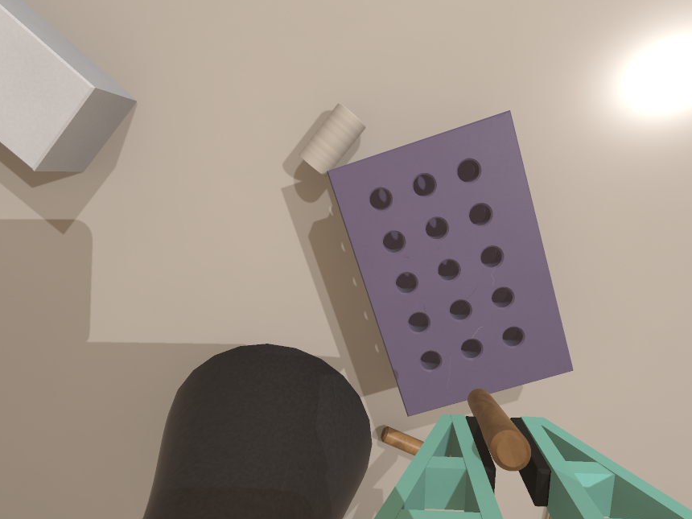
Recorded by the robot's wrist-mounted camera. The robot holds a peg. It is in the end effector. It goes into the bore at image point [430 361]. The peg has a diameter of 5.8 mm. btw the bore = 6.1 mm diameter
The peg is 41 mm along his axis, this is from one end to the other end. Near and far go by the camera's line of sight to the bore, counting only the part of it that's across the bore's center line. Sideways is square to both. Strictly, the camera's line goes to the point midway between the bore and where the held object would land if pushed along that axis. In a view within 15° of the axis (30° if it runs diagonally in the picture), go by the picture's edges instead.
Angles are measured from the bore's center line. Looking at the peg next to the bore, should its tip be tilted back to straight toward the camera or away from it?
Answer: Its tip should be tilted back toward the camera.
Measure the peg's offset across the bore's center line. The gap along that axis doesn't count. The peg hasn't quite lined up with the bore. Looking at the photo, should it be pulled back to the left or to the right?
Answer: It should be pulled back to the left.
